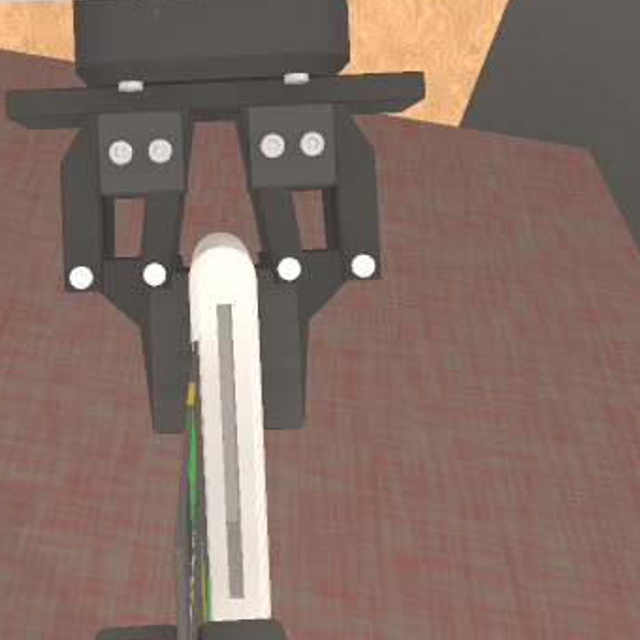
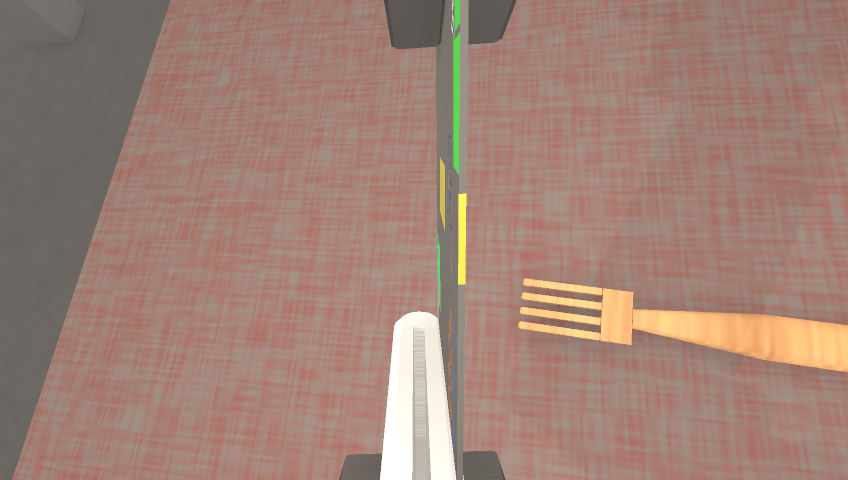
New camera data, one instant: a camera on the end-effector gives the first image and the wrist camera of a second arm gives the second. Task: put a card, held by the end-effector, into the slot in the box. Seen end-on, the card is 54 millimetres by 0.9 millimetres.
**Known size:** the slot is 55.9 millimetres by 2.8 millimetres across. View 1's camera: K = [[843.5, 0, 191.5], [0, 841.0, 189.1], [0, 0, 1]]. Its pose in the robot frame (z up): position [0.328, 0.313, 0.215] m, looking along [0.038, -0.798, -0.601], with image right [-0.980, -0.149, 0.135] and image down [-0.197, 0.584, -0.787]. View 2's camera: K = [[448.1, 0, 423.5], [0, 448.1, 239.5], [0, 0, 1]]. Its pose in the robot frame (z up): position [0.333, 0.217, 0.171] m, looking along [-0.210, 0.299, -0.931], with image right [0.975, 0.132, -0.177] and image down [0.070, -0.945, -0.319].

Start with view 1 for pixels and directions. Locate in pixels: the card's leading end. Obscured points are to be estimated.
[202, 483]
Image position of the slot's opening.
[230, 452]
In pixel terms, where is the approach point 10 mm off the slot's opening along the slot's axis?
[231, 471]
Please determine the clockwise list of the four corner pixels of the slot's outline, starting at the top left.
[216, 304], [231, 303], [244, 598], [229, 599]
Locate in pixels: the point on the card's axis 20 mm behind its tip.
[201, 528]
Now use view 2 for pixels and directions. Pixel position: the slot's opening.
[420, 394]
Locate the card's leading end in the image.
[446, 376]
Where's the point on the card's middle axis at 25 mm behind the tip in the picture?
[446, 259]
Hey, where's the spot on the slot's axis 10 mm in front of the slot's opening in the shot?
[419, 348]
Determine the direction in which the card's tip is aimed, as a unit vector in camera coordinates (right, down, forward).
[0.02, 0.96, 0.29]
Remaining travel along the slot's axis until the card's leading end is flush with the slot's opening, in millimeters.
0 mm
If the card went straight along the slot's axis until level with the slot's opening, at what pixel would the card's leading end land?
[446, 376]
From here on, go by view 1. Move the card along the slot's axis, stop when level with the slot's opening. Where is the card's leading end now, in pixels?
[202, 482]
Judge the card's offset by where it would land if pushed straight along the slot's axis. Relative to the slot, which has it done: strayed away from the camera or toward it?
away
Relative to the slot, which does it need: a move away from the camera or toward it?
toward
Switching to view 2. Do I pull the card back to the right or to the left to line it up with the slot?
left
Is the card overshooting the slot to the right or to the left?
right
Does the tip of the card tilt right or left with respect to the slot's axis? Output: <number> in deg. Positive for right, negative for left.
0
